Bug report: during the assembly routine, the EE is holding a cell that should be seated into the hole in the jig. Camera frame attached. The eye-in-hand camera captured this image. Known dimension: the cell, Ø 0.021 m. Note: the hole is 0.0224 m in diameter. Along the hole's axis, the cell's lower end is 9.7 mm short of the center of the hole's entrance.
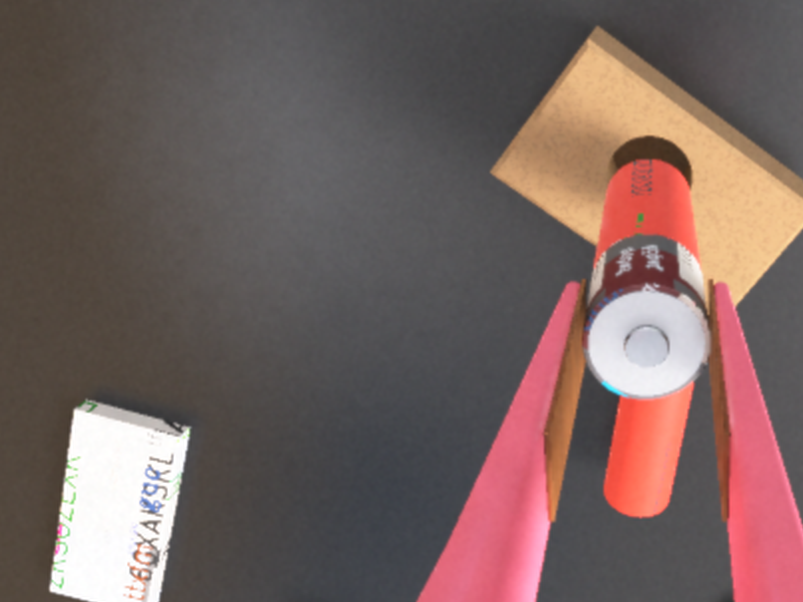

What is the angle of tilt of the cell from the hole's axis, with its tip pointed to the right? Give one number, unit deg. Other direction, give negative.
-1
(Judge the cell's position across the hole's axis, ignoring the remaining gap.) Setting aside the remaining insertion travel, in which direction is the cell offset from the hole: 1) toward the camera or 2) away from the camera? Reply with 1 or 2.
2
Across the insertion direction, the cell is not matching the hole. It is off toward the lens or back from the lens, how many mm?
Back from the lens, 2.5 mm.
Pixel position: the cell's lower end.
(648, 199)
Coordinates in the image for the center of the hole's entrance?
(649, 177)
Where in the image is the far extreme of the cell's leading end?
(644, 238)
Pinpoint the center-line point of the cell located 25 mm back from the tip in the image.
(647, 237)
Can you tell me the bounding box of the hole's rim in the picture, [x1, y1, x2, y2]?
[606, 135, 692, 218]
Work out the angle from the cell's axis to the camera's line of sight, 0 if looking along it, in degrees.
20
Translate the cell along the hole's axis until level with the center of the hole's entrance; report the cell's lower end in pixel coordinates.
(649, 186)
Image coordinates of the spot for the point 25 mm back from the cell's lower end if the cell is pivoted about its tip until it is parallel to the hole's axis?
(645, 237)
